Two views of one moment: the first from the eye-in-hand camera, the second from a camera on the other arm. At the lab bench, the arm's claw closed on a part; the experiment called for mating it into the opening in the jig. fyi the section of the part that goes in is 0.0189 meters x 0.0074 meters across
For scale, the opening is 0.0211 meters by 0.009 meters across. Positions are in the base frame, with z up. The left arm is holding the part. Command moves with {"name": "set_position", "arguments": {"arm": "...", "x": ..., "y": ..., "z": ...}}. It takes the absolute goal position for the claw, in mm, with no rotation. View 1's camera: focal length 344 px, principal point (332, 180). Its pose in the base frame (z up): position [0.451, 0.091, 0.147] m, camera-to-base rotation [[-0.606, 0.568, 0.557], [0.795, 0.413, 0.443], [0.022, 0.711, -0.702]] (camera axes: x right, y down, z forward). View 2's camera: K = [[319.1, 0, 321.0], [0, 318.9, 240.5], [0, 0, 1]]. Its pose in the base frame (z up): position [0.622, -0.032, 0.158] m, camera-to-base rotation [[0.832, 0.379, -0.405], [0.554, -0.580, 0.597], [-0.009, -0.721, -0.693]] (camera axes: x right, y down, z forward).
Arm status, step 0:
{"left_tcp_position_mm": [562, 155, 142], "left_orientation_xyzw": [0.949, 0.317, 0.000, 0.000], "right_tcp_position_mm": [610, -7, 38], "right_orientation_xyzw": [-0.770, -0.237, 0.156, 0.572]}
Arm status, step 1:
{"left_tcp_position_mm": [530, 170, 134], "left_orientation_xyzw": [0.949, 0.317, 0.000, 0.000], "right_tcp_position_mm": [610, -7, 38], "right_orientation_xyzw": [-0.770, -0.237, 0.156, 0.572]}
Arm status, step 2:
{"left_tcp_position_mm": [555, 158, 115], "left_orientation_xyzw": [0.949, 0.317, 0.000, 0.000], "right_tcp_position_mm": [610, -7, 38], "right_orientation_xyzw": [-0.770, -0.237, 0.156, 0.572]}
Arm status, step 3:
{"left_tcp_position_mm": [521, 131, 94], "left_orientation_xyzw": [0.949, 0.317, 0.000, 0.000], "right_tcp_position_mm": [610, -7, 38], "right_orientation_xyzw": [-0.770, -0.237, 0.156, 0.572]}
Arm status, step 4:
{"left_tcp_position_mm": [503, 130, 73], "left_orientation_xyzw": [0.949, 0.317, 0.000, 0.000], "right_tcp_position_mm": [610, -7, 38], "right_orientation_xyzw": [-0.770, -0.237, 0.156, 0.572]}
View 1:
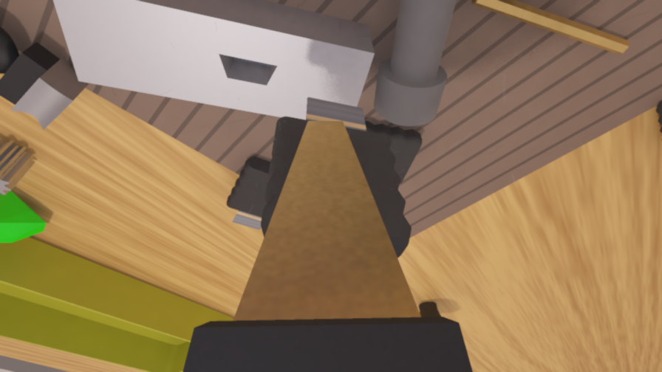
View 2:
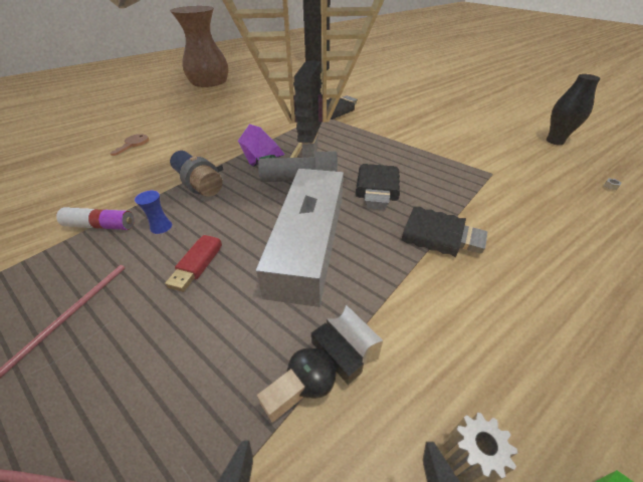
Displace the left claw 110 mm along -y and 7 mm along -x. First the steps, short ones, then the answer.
Now at [503, 130, 73]
Move by [-7, -110, 0]
x: 503 - 7 = 496
y: 130 - 110 = 20
z: 73 + 0 = 73
=> {"name": "set_position", "arguments": {"arm": "left", "x": 496, "y": 20, "z": 73}}
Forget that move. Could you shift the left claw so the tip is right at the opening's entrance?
{"name": "set_position", "arguments": {"arm": "left", "x": 519, "y": 103, "z": 51}}
